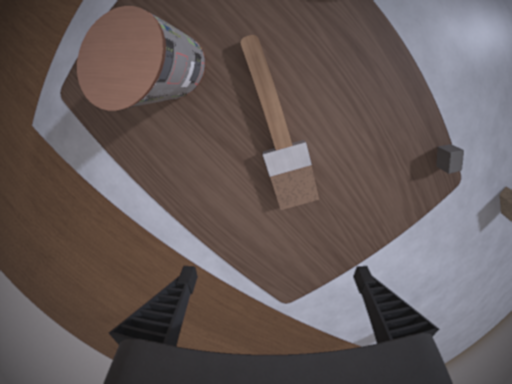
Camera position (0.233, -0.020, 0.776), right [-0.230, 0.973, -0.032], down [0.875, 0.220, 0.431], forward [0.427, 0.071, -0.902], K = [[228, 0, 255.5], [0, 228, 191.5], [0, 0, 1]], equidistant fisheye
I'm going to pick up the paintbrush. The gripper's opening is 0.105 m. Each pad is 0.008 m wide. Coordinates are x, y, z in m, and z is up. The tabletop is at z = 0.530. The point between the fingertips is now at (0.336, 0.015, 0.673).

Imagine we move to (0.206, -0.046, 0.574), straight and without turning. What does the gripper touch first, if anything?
The can

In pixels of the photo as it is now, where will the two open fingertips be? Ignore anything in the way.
(181, 59) and (302, 55)

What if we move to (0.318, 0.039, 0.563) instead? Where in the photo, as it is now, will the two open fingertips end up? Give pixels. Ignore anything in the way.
(248, 187) and (346, 188)

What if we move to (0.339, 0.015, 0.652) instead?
(203, 254) and (344, 254)
